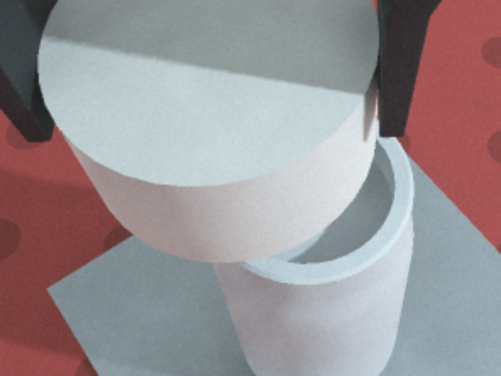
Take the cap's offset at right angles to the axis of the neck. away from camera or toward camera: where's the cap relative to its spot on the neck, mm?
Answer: toward camera, 3.7 mm
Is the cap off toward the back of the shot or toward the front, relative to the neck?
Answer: Toward the front
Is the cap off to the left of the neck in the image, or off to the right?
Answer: It's off to the left.
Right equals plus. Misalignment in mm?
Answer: -13.5 mm
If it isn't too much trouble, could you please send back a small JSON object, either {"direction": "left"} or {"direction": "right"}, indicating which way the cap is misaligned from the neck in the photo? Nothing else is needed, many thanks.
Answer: {"direction": "left"}
